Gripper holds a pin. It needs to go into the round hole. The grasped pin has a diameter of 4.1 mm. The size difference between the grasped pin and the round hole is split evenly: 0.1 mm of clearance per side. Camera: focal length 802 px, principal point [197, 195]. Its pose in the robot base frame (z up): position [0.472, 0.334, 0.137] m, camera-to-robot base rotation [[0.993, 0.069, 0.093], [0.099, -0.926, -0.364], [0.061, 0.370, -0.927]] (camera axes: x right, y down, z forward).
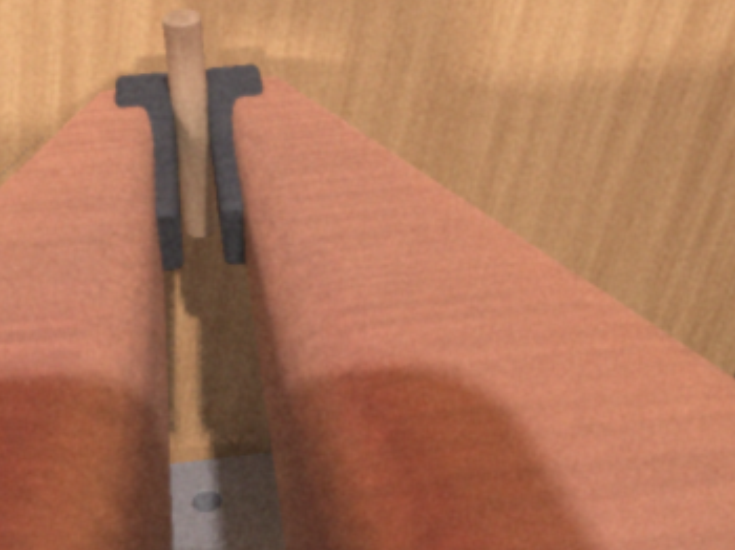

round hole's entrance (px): [206, 500]
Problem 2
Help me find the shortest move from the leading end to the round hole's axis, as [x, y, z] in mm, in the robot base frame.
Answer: [-3.0, -0.6, -1.6]
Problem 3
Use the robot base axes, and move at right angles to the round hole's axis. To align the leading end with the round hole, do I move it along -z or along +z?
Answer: -z
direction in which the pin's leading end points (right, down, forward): [0.08, 0.81, 0.58]
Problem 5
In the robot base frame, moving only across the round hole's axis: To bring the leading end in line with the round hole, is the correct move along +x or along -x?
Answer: -x
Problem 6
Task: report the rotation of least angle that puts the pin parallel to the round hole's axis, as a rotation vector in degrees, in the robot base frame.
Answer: [-13, -2, 0]
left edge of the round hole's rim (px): [191, 502]
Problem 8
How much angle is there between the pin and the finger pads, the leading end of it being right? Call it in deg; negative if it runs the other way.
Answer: 0
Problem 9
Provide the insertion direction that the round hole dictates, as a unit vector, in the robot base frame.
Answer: [0.19, -0.98, 0.00]
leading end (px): [201, 228]
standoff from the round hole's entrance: 44.8 mm
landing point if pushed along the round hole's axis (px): [228, 505]
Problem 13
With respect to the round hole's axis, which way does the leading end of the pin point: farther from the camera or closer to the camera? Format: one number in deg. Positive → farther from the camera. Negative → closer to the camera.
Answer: 13
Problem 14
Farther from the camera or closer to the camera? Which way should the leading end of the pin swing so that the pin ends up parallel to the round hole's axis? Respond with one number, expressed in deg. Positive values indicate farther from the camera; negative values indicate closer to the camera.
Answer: -13
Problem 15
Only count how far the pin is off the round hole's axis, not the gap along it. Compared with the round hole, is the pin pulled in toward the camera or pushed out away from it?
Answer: Pulled in
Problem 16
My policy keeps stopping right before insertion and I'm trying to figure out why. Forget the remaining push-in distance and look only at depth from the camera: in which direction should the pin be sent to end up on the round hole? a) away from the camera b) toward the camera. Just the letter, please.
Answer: a
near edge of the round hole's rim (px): [207, 511]
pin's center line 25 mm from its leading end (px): [184, 44]
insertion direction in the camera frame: [0.09, 0.92, 0.37]
